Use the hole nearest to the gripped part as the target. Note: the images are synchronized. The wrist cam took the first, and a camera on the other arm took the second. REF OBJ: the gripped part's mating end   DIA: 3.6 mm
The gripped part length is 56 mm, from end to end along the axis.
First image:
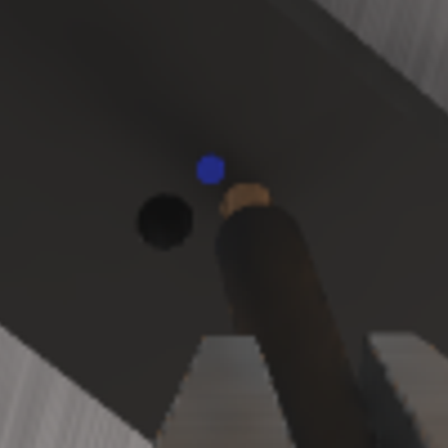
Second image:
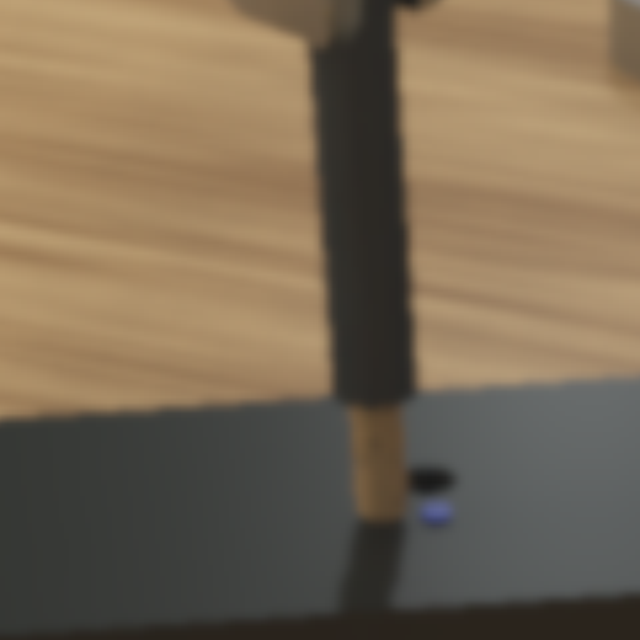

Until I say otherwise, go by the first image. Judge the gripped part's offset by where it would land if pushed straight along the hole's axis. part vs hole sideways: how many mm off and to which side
6 mm, right
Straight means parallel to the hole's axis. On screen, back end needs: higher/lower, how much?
Higher, 3°
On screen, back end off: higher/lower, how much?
Lower, 3°
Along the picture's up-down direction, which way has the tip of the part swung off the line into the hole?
Upward
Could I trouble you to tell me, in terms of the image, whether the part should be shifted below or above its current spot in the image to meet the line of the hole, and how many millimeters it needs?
Below, 1 mm
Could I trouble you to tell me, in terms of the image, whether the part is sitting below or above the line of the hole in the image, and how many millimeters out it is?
Above, 1 mm
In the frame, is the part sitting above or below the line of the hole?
Above
